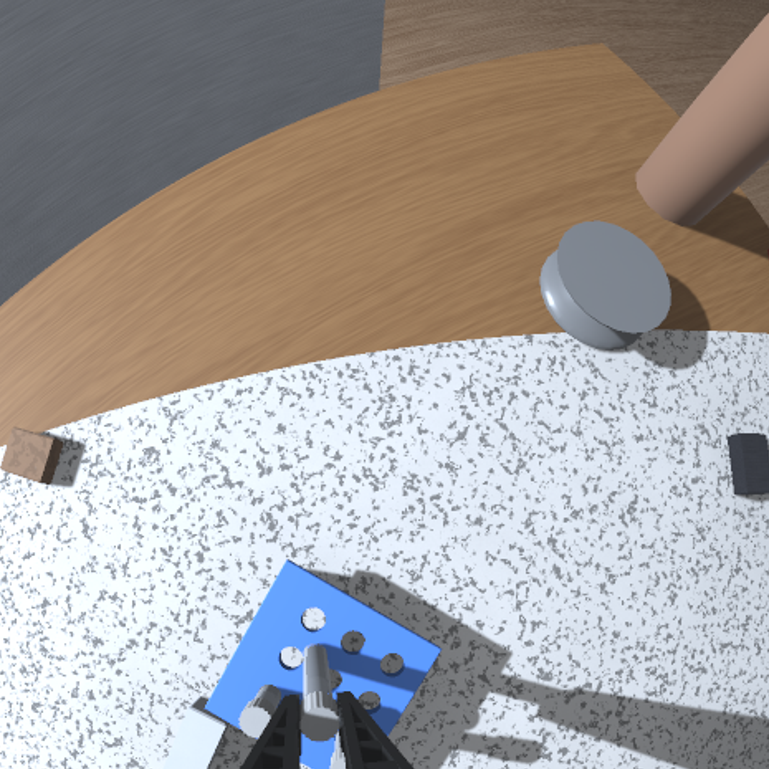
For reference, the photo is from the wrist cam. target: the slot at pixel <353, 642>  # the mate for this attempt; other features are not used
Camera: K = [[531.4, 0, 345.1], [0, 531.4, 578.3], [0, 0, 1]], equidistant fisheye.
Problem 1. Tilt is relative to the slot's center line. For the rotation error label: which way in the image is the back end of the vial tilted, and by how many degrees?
Right, 5°
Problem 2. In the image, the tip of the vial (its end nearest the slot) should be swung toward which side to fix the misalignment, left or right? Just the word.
right
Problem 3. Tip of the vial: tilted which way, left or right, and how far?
5° to the left
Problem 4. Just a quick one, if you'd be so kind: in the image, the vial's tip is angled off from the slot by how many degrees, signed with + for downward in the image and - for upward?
-9°
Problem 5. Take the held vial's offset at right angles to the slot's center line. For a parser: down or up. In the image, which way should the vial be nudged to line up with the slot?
up
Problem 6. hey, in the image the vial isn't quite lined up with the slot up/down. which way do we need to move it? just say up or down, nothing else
up
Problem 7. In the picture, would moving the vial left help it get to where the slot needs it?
No
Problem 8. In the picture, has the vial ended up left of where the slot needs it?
Yes
